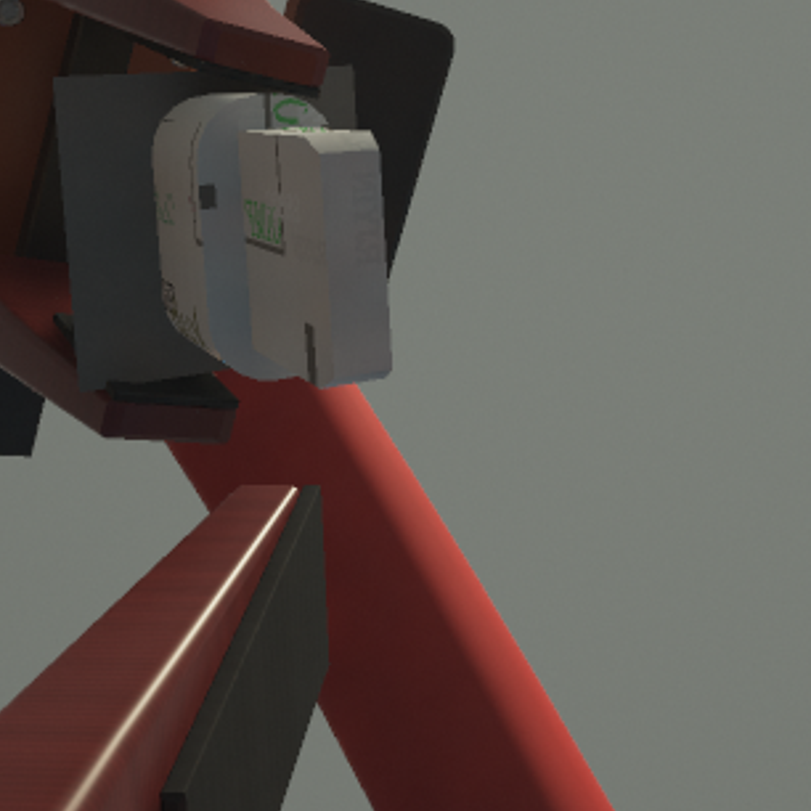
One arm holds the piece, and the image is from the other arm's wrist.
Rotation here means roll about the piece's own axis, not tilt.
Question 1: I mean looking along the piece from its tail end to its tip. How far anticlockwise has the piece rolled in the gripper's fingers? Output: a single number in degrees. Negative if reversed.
-16
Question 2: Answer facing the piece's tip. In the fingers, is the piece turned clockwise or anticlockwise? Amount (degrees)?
16° anticlockwise
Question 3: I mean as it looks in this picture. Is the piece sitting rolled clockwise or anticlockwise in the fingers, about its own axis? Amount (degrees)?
16° anticlockwise
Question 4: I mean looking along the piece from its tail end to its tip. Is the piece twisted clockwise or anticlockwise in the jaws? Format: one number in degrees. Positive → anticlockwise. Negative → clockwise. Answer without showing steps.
-16
